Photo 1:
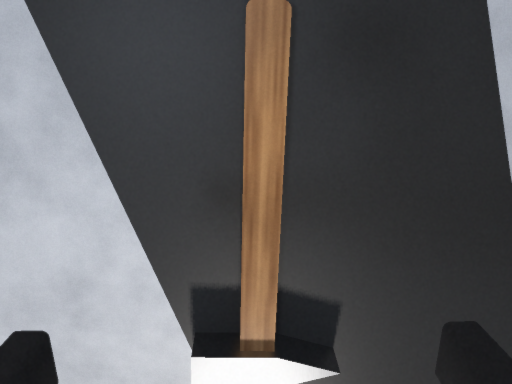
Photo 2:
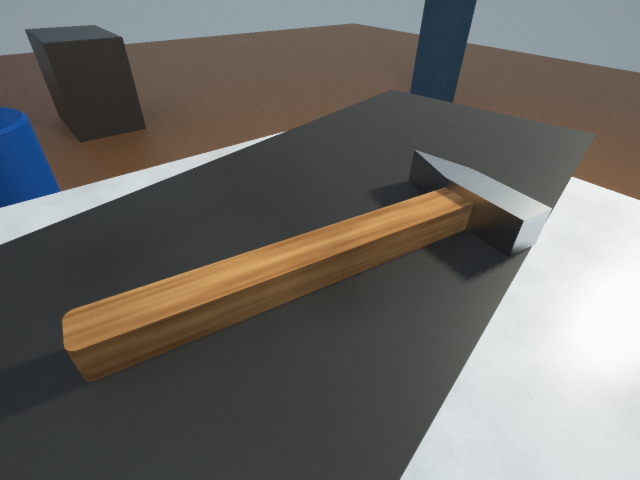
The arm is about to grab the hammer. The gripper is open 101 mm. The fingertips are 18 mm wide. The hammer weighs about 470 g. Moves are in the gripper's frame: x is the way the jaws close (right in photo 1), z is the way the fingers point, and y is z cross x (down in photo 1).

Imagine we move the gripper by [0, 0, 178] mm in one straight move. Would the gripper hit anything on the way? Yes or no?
Yes

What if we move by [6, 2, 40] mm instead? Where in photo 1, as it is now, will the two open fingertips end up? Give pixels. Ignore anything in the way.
[119, 284] and [406, 279]

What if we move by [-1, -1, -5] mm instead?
[39, 371] and [443, 362]

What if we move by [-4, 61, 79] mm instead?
[135, 347] and [344, 342]
